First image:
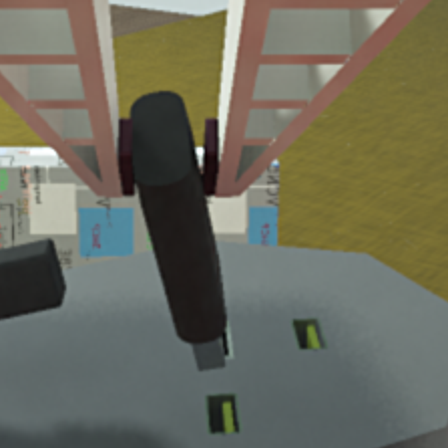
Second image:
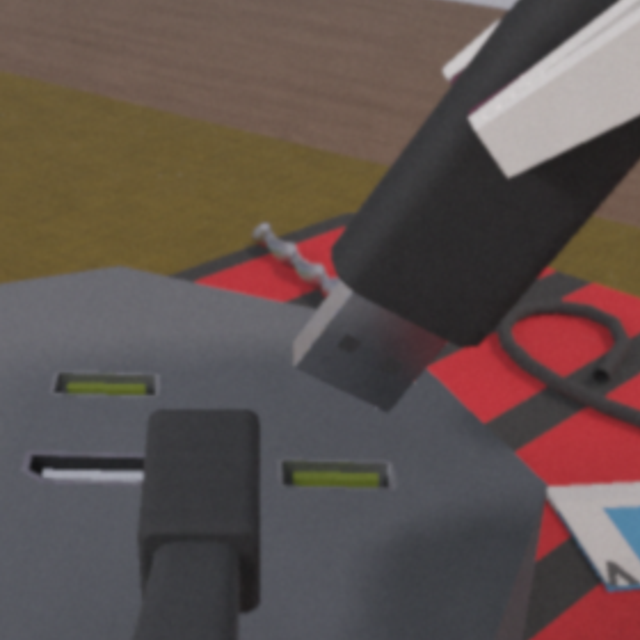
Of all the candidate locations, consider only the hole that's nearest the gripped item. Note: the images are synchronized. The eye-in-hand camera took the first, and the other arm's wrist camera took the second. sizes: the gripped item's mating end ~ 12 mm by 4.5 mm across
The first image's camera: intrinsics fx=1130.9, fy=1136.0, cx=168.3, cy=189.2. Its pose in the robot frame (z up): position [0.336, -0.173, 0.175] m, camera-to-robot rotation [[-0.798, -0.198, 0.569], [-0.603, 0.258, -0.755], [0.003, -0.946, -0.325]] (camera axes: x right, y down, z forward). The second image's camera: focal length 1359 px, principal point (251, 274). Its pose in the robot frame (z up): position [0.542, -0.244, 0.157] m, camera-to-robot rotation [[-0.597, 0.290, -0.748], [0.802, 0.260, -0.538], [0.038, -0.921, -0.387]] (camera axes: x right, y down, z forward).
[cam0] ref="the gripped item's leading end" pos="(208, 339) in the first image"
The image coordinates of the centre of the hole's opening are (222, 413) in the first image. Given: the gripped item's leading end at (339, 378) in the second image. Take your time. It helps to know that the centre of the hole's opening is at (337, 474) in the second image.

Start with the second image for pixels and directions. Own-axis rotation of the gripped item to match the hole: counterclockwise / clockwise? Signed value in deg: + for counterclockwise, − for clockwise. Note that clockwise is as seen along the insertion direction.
0
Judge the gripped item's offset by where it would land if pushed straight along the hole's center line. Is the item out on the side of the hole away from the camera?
No
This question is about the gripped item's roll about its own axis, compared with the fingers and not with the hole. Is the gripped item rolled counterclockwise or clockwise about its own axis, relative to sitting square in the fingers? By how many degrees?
4° counterclockwise
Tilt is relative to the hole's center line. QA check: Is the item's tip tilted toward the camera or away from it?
The tip is tilted 4° away from the camera.
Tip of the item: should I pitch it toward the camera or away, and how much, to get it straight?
Toward, 4°
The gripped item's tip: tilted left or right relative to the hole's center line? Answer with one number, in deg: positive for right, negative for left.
-29
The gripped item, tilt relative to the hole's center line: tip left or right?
Left
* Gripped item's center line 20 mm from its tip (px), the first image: (190, 264)
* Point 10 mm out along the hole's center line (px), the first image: (219, 359)
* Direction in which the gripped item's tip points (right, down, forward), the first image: [0.16, 0.66, 0.73]
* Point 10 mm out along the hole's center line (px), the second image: (343, 398)
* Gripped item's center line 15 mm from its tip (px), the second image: (420, 278)
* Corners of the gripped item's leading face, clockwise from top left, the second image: (291, 342), (385, 389), (388, 415), (292, 367)
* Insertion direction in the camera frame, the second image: [-0.04, 0.89, 0.45]
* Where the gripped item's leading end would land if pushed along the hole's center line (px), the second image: (331, 482)
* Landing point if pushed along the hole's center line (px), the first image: (213, 411)
